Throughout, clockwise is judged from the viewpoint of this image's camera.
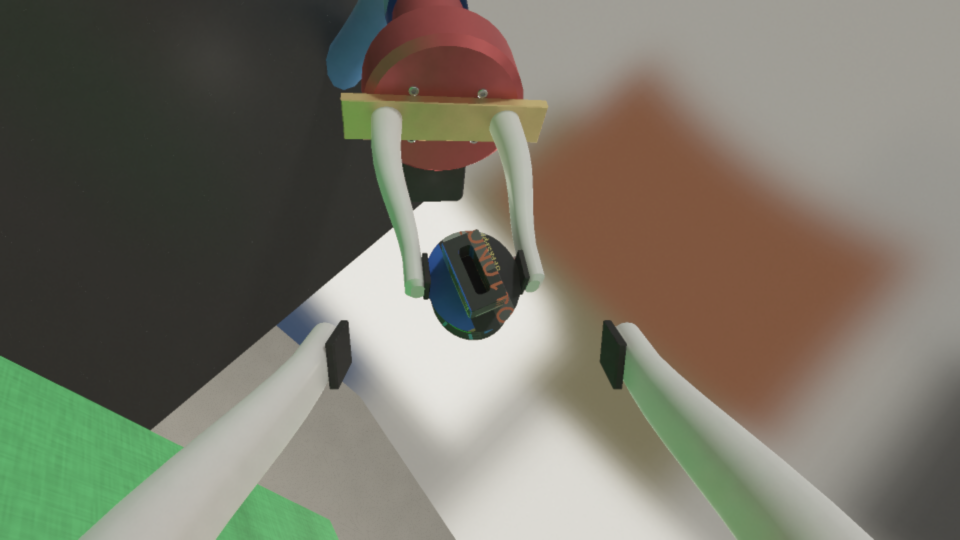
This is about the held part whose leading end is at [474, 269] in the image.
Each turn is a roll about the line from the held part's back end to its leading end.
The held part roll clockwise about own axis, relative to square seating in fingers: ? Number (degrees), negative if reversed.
-18
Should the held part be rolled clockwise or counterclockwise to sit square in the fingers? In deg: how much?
18° clockwise
